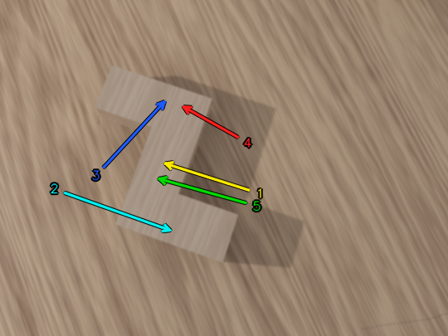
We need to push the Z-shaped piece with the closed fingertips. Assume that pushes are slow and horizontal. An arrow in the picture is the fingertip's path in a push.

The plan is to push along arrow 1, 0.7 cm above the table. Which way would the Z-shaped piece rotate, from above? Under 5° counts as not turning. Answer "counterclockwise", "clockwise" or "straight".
straight
